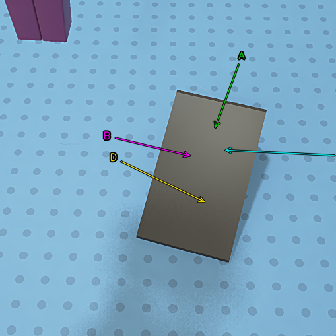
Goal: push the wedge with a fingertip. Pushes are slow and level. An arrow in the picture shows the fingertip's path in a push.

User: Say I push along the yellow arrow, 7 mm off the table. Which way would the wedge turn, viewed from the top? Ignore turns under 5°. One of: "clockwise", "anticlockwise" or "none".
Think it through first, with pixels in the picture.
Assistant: The push goes from (121, 161) to (204, 201).
In the picture, it goes mostly right.
The center of mass is at (205, 161).
The push's line passes below the center of mass.
Pushing right, below the center of mass, turns it counterclockwise.
Answer: anticlockwise
